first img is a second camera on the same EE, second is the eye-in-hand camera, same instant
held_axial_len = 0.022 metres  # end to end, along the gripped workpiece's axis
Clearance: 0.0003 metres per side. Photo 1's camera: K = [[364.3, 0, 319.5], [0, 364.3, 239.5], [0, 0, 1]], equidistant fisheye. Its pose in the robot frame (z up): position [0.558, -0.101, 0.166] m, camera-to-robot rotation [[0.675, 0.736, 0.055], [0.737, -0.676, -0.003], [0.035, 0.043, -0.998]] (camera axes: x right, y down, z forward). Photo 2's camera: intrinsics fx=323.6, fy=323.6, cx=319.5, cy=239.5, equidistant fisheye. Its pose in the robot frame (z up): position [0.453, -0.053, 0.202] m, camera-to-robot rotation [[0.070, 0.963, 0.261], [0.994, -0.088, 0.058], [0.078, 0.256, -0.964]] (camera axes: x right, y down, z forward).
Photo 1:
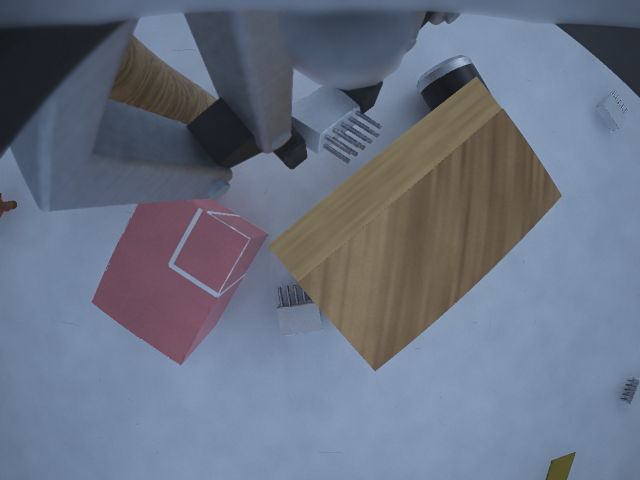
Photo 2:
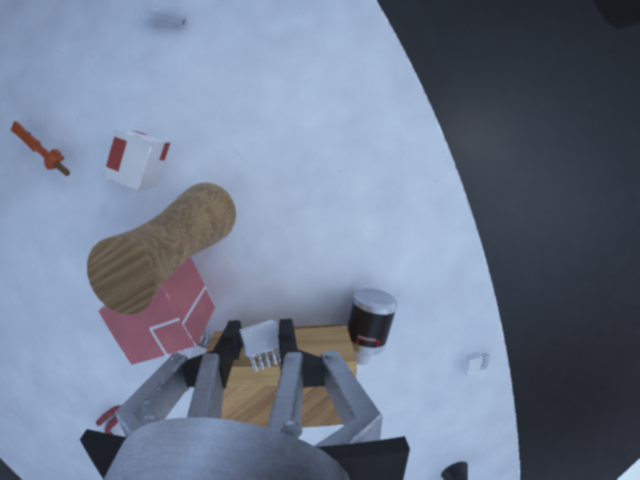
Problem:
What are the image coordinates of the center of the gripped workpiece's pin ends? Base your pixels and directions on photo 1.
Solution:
x=365, y=143

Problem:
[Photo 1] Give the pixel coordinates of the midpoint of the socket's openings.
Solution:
x=367, y=164

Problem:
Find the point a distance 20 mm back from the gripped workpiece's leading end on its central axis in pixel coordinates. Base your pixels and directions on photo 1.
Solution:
x=309, y=108

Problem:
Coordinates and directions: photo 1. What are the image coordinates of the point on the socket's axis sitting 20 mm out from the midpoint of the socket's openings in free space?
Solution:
x=325, y=115

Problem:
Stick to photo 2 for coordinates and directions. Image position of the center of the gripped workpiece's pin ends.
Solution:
x=268, y=366

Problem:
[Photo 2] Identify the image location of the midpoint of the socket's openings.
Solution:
x=270, y=357

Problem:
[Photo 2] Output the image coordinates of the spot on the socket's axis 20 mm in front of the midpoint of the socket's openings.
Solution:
x=267, y=326

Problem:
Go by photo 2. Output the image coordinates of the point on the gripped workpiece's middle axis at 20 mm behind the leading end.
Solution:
x=257, y=328

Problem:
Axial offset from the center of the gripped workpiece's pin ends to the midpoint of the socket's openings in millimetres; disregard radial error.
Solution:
4 mm

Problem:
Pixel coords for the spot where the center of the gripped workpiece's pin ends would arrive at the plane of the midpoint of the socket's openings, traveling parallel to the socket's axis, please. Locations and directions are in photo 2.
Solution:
x=269, y=372

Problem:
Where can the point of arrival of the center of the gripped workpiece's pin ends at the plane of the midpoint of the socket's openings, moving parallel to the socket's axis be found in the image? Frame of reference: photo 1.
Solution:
x=375, y=155

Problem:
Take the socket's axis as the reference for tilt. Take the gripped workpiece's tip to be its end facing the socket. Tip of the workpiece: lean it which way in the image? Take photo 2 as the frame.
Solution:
Left

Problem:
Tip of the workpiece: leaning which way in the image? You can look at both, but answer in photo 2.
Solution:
Right

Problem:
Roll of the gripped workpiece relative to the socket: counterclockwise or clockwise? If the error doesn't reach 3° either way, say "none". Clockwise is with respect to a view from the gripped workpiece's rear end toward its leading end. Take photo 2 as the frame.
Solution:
counterclockwise

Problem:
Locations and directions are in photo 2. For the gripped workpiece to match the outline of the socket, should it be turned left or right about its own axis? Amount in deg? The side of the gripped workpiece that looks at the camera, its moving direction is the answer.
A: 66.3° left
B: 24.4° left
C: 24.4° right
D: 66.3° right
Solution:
B

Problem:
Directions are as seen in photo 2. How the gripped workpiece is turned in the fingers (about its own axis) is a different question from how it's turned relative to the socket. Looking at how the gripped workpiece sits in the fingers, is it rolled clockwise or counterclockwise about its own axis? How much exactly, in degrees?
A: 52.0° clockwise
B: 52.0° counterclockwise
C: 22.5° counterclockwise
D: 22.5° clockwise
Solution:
C

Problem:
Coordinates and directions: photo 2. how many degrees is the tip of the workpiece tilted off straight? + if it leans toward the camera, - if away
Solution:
+19.4°

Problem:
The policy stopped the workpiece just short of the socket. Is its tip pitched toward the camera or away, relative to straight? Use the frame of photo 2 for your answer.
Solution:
Its tip is pitched toward the camera.

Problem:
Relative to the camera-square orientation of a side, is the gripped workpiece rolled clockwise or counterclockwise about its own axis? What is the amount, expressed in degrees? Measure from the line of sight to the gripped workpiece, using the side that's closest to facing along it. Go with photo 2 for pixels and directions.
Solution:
counterclockwise, 12.3°

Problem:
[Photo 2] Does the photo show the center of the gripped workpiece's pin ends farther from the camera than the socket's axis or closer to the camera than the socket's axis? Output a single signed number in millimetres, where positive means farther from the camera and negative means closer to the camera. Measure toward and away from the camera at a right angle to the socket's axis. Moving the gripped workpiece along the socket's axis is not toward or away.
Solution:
-13
